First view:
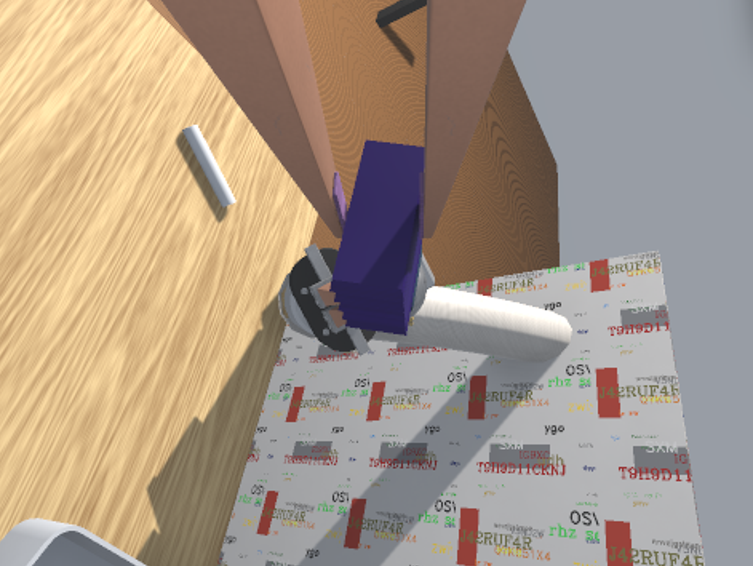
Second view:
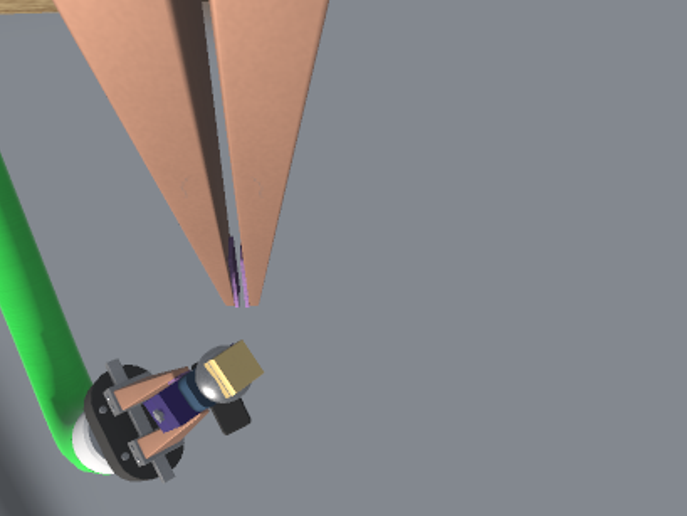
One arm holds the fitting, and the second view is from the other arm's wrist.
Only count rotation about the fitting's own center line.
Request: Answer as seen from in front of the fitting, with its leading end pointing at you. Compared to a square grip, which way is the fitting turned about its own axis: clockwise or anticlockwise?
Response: anticlockwise
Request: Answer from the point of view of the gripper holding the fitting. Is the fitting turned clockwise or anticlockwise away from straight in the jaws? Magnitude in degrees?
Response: clockwise, 8.6 deg
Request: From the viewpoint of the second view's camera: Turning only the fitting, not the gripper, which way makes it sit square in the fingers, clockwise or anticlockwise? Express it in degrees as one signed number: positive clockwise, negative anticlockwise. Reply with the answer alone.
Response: 8.6
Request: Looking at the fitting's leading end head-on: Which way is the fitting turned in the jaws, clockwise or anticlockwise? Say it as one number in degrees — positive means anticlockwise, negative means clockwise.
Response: 8.6
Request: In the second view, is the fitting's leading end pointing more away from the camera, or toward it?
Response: toward
